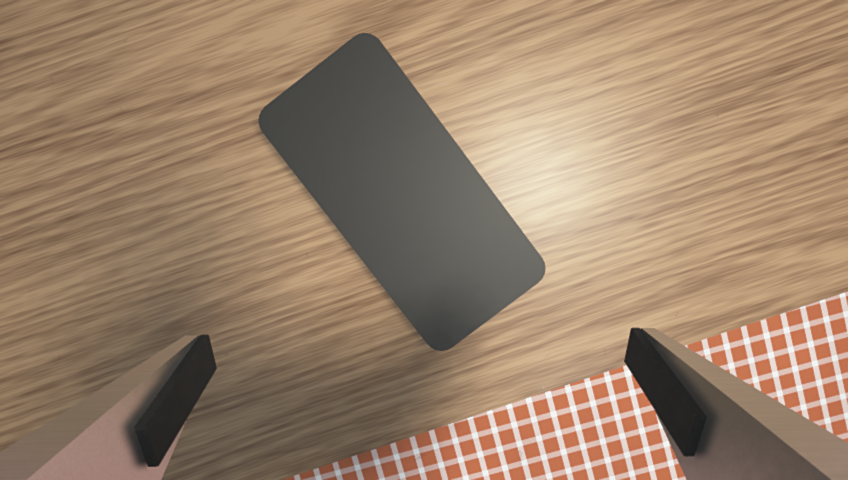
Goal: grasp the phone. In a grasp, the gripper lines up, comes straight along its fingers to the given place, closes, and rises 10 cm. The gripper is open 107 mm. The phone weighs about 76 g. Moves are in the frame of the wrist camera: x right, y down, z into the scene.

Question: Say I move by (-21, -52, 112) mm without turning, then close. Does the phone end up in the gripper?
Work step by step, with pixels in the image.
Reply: Open fingertips: (272, 193) and (486, 191)
Their height above the table: 3 mm
Way in: a finger hits the phone at (492, 205).
Answer: No.

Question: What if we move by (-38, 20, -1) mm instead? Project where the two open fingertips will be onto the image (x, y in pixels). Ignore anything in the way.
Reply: (65, 429) and (482, 421)

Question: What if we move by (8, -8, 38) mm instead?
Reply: (286, 301) and (600, 296)

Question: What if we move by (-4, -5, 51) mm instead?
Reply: (266, 304) and (556, 299)

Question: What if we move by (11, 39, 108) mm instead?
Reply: (336, 377) and (553, 373)
